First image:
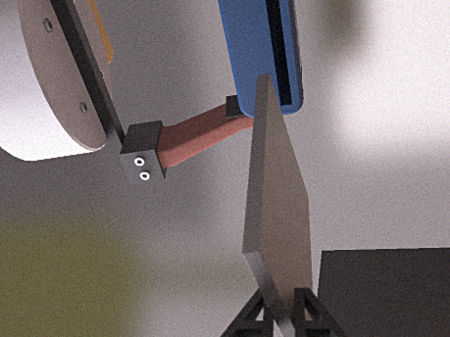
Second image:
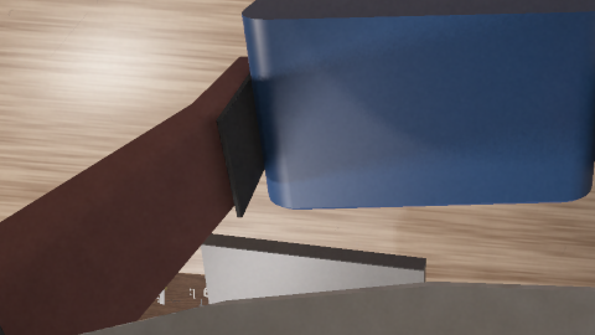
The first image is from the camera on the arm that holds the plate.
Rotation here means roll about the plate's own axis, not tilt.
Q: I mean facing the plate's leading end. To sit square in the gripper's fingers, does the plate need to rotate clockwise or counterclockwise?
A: counterclockwise
